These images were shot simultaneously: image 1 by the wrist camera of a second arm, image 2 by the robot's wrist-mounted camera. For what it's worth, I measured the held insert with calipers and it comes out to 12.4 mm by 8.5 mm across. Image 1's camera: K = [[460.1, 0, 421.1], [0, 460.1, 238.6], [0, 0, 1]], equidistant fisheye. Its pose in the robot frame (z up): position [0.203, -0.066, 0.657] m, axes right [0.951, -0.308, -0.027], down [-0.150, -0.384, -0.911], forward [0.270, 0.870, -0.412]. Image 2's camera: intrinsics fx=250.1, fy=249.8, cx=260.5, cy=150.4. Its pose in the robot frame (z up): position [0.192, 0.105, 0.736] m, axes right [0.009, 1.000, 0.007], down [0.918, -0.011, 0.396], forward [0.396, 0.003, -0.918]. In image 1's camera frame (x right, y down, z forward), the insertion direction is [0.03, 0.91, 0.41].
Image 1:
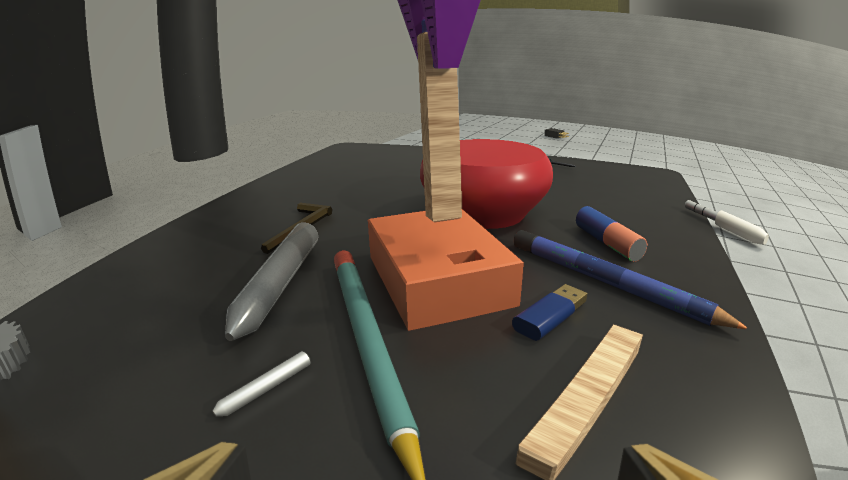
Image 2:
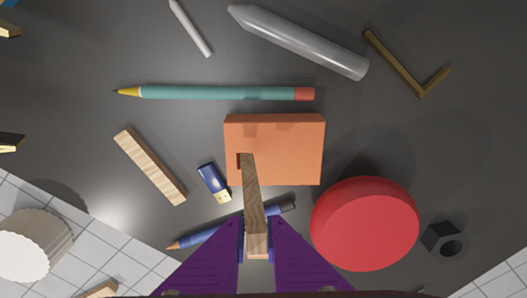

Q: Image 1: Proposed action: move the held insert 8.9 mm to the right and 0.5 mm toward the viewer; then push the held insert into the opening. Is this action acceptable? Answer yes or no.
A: No. Swing the held insert's rear end 5 degrees toward the viewer, pivoting on its tip. Then make that move, and push it straight in.

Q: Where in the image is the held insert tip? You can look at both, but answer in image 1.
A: (443, 218)

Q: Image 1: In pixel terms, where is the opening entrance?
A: (465, 256)

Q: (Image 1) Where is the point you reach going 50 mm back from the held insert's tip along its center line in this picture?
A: (438, 93)

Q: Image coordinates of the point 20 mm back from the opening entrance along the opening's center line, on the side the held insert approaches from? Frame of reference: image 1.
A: (465, 211)

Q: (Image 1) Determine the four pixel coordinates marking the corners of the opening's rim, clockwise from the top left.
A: (446, 254), (475, 249), (484, 258), (454, 264)

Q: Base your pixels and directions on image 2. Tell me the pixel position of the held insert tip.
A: (246, 161)

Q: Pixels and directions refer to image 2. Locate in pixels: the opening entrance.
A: (243, 161)

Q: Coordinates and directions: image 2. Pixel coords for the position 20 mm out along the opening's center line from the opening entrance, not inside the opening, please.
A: (241, 174)

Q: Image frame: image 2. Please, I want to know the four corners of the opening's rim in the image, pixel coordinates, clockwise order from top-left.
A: (236, 152), (249, 152), (250, 169), (236, 169)

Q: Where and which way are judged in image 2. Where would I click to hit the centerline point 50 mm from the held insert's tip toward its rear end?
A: (252, 207)

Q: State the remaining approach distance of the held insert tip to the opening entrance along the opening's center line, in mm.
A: 16.8 mm

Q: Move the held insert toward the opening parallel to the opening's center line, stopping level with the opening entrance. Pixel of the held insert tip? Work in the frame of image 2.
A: (248, 151)

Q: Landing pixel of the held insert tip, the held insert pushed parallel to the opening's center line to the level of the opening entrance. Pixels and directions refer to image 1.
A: (444, 255)

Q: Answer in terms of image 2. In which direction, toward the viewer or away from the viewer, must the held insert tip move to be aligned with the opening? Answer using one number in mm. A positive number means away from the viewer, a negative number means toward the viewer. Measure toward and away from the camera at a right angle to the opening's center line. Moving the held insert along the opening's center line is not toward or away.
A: 8.5

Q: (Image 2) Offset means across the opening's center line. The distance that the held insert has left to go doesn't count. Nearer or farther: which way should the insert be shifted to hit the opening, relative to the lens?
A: Farther
